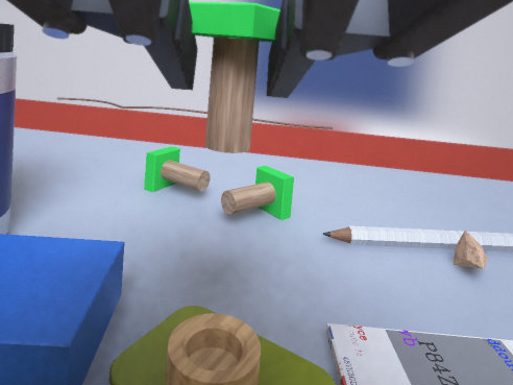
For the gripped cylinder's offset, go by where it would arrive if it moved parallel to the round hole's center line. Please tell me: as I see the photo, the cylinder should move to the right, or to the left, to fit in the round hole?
To the right

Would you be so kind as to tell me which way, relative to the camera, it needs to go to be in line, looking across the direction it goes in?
Toward the camera

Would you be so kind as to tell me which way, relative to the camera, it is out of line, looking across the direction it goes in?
Away from the camera

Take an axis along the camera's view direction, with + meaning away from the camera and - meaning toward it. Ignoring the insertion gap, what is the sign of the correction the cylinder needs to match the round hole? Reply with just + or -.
-
